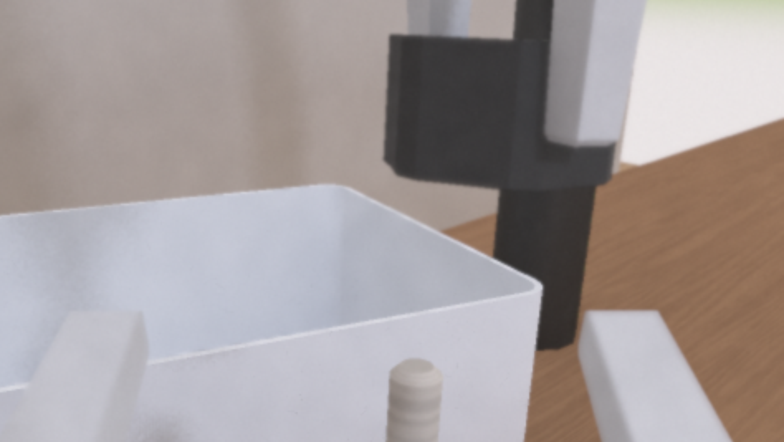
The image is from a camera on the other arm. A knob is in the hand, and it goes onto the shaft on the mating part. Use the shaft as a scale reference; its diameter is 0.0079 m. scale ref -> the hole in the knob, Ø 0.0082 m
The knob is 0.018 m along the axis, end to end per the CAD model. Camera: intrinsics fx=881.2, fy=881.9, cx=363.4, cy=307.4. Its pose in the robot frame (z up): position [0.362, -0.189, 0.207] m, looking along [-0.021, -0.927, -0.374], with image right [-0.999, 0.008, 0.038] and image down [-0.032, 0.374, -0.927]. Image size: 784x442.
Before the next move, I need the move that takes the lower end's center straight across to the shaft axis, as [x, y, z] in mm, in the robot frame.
[9.1, 3.4, 0.0]
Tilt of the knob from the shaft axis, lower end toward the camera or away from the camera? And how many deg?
toward, 4.5°
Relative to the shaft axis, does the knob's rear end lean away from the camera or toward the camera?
away
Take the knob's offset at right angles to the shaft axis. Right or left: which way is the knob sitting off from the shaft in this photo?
right
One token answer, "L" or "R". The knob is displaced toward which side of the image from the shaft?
R
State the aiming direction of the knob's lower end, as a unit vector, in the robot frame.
[0.00, 0.08, -1.00]
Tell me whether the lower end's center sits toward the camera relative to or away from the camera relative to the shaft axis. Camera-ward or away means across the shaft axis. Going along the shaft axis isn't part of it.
away
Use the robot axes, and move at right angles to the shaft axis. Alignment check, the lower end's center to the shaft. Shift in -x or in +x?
+x
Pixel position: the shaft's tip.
[416, 365]
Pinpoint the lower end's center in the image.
[493, 171]
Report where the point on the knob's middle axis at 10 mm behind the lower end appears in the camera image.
[499, 97]
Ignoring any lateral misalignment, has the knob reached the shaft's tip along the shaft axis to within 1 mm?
no
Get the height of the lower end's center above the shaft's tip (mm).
28.3 mm
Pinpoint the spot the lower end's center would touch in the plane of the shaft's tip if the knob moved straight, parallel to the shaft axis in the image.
[475, 357]
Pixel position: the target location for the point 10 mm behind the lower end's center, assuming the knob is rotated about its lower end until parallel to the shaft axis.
[500, 98]
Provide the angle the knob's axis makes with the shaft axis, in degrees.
4.5°
